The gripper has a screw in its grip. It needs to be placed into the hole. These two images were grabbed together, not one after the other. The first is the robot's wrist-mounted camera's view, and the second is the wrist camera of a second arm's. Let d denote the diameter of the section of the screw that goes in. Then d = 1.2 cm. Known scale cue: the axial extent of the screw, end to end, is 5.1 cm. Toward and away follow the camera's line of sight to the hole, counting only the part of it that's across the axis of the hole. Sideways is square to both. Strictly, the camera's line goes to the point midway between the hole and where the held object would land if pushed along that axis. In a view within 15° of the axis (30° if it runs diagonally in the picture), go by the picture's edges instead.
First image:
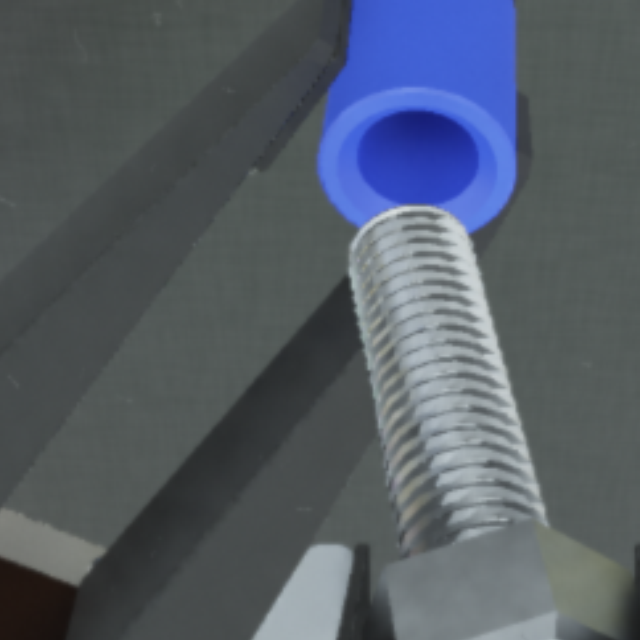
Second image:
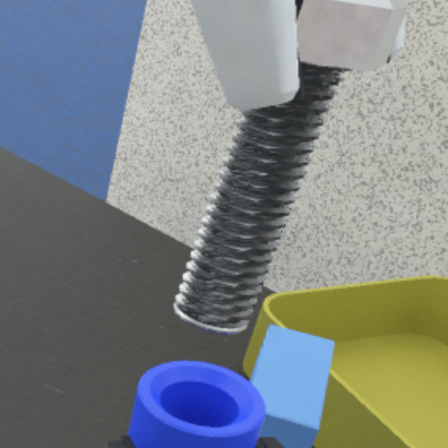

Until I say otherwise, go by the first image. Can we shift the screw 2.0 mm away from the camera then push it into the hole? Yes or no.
No. Swing the screw's rear end 11 degrees left, pivoting on its tip. Then make that move, and guide it straight in.

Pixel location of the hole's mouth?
(417, 170)

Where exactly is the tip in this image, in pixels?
(408, 248)

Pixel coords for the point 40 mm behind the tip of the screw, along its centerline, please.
(486, 595)

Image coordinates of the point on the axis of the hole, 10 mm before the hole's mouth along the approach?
(412, 233)

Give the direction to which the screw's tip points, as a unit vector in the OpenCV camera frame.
[-0.19, -0.58, 0.79]

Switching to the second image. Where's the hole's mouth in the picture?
(201, 395)

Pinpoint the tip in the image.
(208, 317)

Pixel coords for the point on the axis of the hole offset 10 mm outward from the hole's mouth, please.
(213, 347)

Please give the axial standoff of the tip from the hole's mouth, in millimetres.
14.7 mm

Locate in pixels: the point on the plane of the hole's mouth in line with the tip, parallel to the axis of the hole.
(191, 389)

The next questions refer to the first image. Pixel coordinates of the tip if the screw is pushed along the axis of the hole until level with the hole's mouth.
(416, 155)

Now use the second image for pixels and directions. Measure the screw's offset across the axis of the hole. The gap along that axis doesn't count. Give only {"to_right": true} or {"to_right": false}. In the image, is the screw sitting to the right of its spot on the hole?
{"to_right": false}

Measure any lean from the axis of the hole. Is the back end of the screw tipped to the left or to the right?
right

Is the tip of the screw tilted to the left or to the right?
The tip is tilted to the left.
